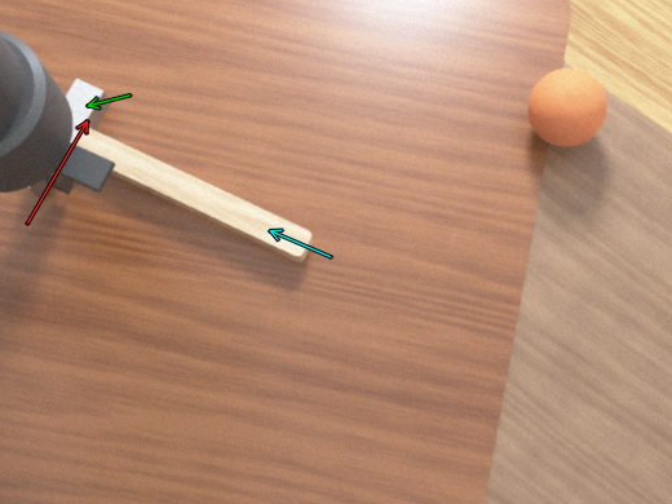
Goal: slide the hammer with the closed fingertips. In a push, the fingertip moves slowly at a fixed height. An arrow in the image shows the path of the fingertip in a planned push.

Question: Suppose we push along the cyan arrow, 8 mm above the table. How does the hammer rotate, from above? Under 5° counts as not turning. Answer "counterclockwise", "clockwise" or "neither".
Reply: neither
